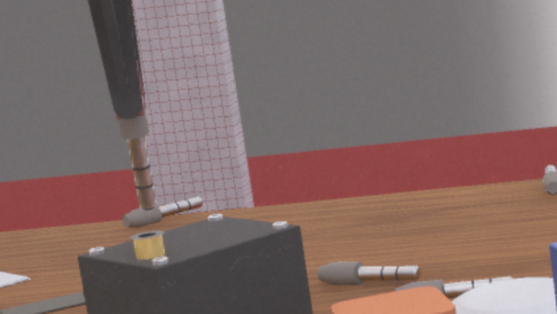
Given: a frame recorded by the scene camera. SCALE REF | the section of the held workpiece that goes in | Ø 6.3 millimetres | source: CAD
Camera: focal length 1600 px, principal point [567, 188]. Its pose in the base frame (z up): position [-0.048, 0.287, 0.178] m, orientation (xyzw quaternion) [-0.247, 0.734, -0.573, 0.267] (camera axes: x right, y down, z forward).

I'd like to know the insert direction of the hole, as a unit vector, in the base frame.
[0.00, 0.00, -1.00]
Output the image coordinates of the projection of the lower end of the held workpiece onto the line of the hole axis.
[142, 208]
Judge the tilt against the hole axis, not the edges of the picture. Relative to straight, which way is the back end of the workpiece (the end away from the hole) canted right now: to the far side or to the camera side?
Camera side
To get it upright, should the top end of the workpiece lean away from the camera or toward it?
away
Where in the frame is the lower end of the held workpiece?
[148, 207]
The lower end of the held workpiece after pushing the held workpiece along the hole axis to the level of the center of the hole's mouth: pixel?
[153, 234]
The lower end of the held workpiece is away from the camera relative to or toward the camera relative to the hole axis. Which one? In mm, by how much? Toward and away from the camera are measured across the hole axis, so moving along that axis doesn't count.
Unclear from this view: somewhere between 7.0 mm toward and 4.0 mm away. I'd look again from closer, or from another side.
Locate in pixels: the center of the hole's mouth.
[147, 235]
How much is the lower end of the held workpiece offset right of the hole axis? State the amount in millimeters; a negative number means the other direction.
+2.2
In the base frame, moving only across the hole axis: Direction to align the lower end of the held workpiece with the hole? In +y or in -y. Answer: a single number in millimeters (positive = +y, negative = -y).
+1.9
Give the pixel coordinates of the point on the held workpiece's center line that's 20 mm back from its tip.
[139, 158]
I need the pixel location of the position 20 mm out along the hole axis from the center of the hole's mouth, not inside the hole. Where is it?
[138, 183]
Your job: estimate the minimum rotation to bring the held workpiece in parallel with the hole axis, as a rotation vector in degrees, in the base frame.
[8, 10, 0]
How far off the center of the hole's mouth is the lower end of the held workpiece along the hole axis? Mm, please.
10.2 mm
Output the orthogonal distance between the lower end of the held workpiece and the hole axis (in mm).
2.2
